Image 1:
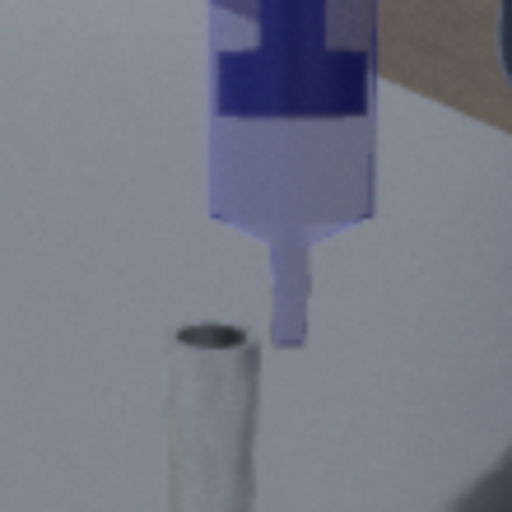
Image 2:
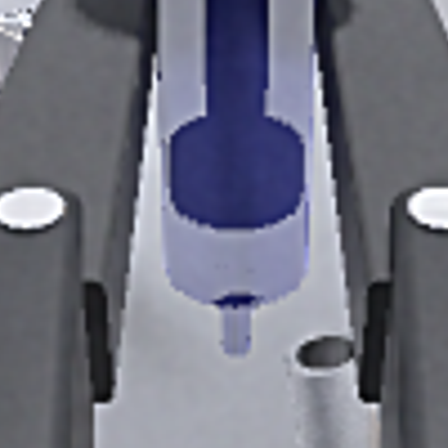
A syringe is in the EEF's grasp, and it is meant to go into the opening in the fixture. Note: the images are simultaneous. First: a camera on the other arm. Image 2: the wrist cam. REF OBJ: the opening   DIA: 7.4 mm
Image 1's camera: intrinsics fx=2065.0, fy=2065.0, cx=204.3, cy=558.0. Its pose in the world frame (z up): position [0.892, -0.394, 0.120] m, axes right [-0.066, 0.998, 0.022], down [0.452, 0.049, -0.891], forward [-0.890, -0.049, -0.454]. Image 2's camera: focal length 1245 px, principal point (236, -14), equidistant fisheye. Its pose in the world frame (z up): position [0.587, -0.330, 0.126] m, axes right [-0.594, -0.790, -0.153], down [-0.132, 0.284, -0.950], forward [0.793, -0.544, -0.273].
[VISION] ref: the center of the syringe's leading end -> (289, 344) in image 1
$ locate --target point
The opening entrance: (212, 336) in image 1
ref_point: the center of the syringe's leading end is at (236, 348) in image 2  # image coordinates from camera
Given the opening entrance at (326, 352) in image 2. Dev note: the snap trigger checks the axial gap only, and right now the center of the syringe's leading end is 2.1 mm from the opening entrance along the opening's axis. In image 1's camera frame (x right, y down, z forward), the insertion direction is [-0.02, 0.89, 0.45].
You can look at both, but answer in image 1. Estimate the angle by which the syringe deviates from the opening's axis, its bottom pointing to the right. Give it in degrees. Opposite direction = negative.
2
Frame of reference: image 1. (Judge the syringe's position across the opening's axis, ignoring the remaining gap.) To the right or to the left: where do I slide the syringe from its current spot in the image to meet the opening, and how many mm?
To the left, 7.9 mm
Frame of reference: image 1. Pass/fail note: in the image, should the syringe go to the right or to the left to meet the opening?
To the left
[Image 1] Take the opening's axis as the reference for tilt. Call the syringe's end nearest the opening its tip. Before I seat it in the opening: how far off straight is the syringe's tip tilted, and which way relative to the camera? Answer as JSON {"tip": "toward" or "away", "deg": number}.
{"tip": "toward", "deg": 12}
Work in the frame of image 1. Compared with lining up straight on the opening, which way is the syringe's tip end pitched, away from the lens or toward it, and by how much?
Toward the lens, 12°
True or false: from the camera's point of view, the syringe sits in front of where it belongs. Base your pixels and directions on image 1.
True
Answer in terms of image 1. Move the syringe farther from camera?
Yes
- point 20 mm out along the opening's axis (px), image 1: (217, 148)
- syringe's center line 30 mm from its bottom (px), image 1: (292, 37)
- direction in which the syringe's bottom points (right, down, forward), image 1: [0.00, 0.97, 0.26]
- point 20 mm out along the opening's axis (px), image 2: (304, 206)
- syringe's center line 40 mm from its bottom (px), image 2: (236, 53)
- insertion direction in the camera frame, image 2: [0.15, 0.95, 0.27]
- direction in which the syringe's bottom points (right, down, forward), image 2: [0.00, 0.91, 0.41]
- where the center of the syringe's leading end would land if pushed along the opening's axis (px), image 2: (238, 362)
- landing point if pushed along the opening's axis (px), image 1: (288, 363)
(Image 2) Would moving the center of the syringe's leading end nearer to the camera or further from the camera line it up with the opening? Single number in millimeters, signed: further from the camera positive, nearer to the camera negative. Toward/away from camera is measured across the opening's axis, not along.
-1.1
